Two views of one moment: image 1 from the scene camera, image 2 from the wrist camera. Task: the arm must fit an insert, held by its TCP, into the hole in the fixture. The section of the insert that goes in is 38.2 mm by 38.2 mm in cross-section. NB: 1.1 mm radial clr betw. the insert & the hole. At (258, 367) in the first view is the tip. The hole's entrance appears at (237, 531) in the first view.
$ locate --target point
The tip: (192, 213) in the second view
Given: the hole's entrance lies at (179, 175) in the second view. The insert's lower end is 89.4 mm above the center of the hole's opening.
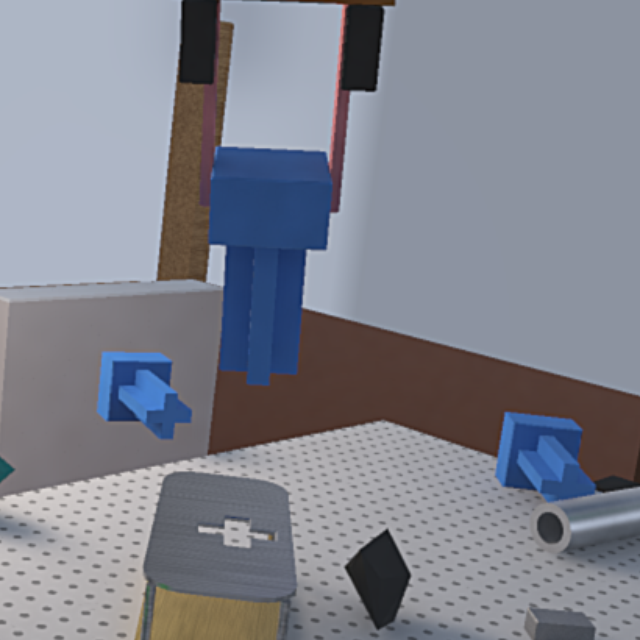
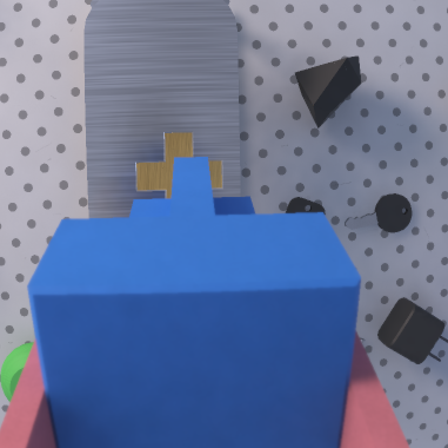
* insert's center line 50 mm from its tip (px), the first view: (264, 274)
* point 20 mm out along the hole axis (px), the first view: (241, 494)
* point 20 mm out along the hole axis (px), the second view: (181, 178)
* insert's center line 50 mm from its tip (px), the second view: (194, 281)
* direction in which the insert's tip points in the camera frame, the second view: [-0.02, -0.34, 0.94]
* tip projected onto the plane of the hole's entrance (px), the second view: (181, 189)
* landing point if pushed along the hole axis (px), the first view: (237, 536)
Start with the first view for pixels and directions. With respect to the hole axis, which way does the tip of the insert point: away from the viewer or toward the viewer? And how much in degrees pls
away, 13°
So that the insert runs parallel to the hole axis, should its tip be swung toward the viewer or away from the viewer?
toward
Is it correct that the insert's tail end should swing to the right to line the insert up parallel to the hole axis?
yes
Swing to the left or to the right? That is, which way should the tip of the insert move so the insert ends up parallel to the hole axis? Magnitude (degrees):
left, 3°
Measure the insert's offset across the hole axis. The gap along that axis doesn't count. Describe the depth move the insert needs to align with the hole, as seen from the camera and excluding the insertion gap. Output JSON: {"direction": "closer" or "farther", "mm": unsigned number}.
{"direction": "farther", "mm": 6}
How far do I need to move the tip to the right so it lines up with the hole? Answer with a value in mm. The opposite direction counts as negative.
-1
